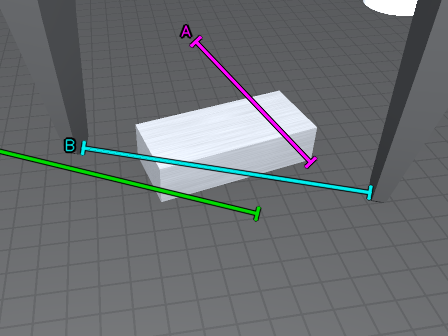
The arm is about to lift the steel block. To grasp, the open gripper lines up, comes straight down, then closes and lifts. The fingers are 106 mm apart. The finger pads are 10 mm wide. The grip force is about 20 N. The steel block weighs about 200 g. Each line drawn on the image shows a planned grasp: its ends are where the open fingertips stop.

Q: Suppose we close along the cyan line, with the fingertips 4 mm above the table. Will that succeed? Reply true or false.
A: true
